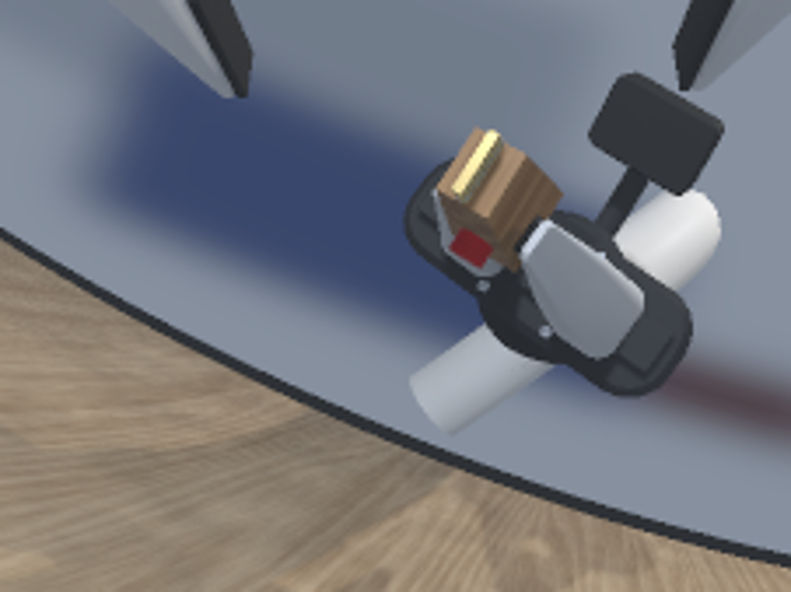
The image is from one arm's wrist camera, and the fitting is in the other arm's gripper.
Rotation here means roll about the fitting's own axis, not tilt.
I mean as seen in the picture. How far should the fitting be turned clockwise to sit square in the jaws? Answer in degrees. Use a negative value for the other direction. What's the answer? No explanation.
5
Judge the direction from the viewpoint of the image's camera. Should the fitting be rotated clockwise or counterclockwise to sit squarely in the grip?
Clockwise
